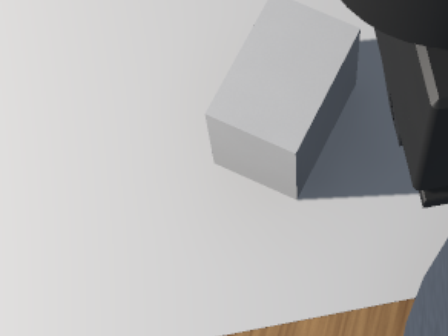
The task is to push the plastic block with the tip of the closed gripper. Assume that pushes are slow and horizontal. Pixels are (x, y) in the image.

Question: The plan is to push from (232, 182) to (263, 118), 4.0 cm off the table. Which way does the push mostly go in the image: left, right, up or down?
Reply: up

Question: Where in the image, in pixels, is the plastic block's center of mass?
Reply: (284, 98)

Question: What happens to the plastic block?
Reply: It slides along with almost no turn.
